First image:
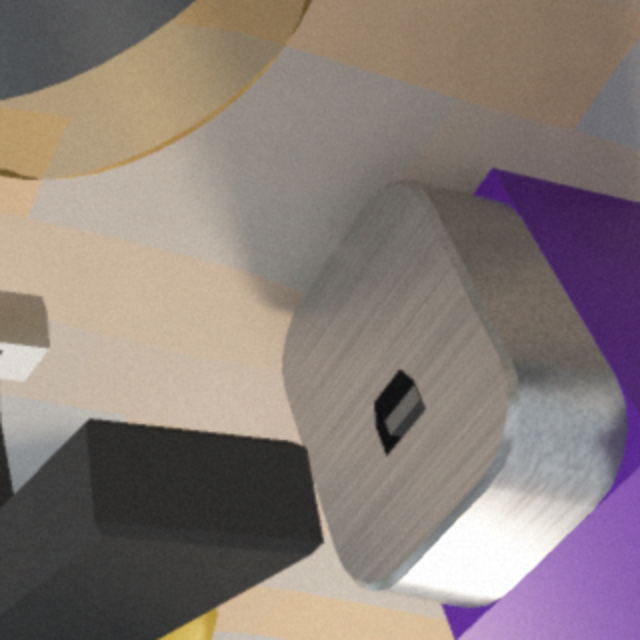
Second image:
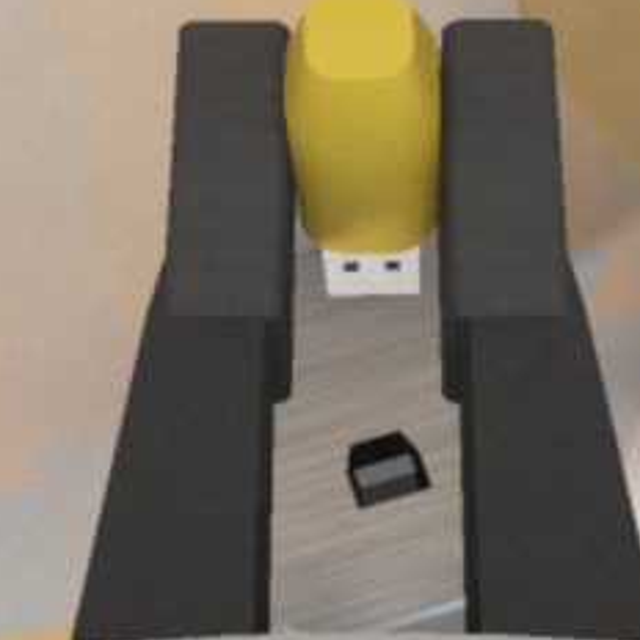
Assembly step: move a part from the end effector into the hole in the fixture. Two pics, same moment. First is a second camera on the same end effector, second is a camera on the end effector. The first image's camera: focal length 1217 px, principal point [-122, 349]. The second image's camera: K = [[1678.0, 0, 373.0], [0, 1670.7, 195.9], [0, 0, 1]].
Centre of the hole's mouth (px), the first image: [396, 409]
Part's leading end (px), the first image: [36, 336]
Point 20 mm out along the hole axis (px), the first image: [238, 377]
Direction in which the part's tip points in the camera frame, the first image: [0.97, 0.12, 0.19]
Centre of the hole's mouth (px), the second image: [385, 467]
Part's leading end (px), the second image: [373, 258]
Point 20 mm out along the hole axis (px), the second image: [380, 385]
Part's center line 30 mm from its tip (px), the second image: [361, 71]
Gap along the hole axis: 44.4 mm
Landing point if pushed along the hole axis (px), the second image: [384, 466]
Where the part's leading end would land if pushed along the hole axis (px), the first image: [395, 408]

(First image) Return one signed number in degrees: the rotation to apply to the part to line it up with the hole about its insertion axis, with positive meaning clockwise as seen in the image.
-17

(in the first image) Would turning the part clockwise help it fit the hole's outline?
No.

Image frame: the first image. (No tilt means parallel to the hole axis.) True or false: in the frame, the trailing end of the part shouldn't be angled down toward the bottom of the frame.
True

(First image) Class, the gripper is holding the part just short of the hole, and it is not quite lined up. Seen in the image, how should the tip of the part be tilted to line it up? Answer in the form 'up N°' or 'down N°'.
down 4°
